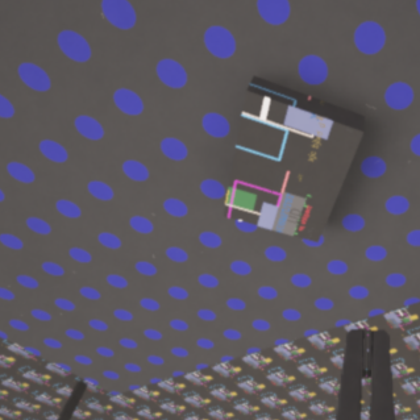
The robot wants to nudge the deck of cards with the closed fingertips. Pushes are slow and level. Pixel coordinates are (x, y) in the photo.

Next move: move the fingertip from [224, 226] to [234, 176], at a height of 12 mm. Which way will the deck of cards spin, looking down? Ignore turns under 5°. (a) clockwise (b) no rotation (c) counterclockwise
a
